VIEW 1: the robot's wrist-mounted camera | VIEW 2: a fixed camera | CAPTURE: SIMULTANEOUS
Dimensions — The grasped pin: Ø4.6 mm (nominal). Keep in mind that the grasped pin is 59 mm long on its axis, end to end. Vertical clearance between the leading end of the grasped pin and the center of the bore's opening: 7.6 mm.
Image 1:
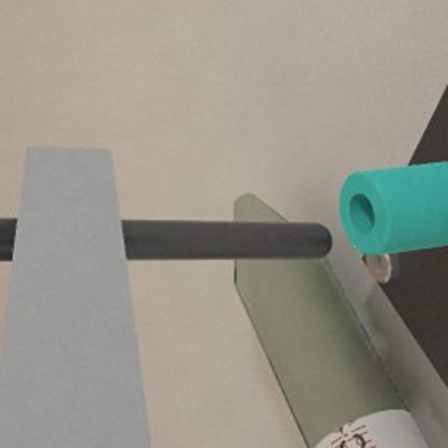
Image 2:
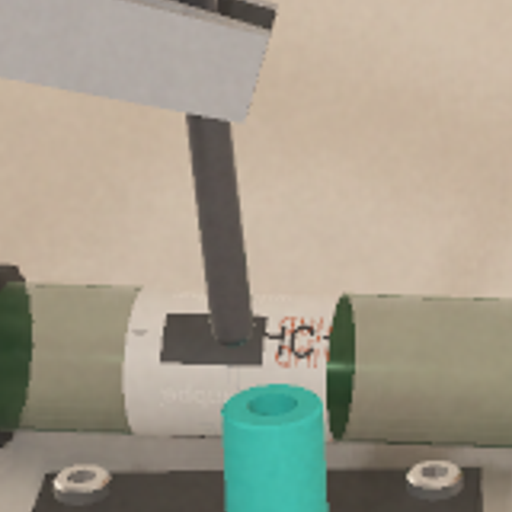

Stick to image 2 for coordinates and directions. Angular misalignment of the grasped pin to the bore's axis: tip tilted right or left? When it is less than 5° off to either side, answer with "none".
none
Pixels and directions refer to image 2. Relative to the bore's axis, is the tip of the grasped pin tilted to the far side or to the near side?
Far side
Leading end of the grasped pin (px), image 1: [327, 240]
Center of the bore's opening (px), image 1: [361, 213]
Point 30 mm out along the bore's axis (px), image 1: [156, 239]
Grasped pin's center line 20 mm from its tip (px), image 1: [199, 240]
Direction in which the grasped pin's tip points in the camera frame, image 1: [0.88, 0.11, 0.46]
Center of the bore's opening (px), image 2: [272, 404]
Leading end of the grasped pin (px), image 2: [234, 343]
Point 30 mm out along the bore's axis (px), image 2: [260, 150]
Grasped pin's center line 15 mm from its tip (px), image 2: [221, 229]
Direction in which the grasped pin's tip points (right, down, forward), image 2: [0.02, 0.88, 0.48]
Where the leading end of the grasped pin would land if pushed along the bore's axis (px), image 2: [237, 406]
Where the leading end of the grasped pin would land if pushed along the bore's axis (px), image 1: [377, 234]
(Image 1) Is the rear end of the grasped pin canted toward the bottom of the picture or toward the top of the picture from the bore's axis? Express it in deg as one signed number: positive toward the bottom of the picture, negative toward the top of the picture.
-6
